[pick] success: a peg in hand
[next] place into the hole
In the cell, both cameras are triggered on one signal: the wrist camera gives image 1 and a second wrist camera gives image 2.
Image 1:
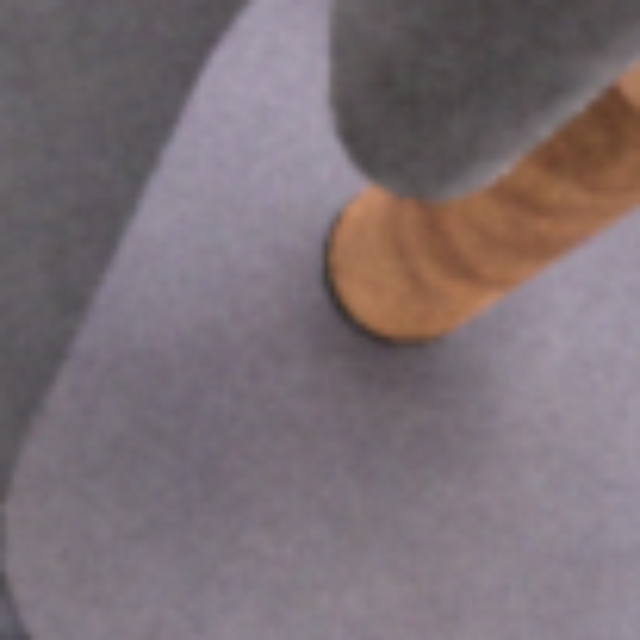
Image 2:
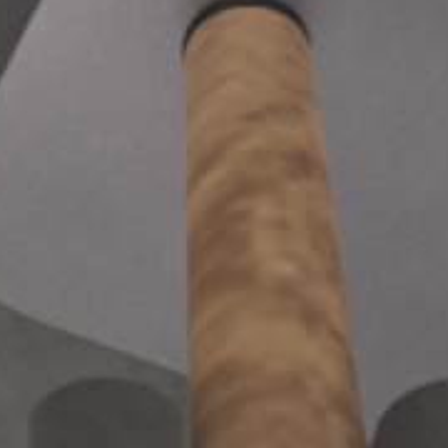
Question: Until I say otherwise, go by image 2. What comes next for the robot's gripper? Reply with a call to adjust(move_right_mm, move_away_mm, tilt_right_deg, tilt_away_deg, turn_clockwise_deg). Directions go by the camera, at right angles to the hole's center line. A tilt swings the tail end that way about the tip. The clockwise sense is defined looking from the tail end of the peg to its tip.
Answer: adjust(0.0, 0.0, 0, 0, 0)
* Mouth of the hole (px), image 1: [404, 263]
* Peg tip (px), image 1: [412, 257]
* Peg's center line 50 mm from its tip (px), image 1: [598, 107]
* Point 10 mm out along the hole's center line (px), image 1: [434, 239]
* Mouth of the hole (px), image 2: [246, 49]
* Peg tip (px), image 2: [247, 63]
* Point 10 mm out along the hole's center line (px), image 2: [250, 101]
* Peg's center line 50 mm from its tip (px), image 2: [273, 395]
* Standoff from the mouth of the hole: 2.7 mm
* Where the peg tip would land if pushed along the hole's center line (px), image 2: [246, 50]
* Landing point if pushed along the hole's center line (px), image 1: [404, 263]
